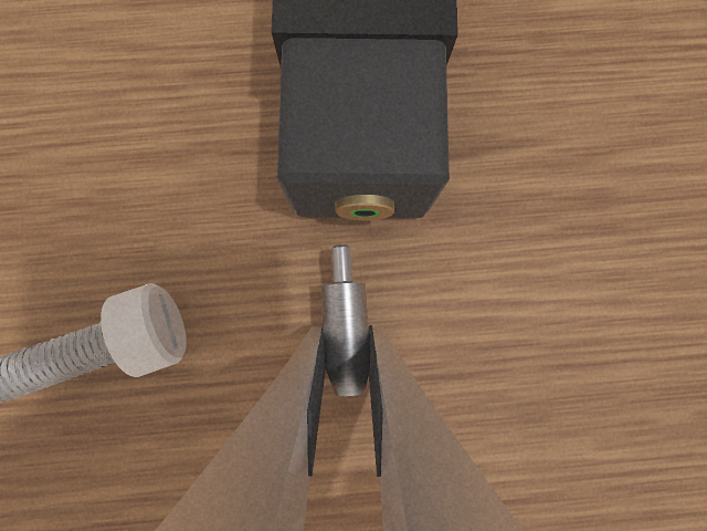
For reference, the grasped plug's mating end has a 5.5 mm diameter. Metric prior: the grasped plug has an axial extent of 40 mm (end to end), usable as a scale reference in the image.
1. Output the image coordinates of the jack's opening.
(364, 213)
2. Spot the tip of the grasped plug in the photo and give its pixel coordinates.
(340, 245)
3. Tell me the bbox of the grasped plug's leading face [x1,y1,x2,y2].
[333, 244, 347, 246]
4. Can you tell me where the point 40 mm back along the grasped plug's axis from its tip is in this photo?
(349, 392)
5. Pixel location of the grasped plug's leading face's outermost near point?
(340, 244)
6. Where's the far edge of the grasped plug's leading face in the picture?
(340, 246)
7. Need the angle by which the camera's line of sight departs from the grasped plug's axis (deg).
81 deg
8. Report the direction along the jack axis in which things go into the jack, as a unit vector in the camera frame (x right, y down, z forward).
[0.01, -0.99, 0.15]
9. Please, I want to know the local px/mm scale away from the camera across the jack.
1.0
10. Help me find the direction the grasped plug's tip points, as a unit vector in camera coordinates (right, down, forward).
[-0.06, -0.99, 0.11]
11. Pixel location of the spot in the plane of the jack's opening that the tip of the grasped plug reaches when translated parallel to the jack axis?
(341, 219)
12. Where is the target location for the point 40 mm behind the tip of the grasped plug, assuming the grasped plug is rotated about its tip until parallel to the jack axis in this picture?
(338, 394)
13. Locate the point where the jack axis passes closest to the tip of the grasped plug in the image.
(364, 241)
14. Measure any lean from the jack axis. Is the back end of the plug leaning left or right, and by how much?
Right, 4°
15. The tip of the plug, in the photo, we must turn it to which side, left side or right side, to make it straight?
right
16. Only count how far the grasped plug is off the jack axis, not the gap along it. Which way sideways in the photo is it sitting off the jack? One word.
left
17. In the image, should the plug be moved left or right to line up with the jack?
Right
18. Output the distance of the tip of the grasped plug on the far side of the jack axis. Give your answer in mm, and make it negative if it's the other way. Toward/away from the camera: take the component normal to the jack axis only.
6.1
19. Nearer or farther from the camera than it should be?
farther
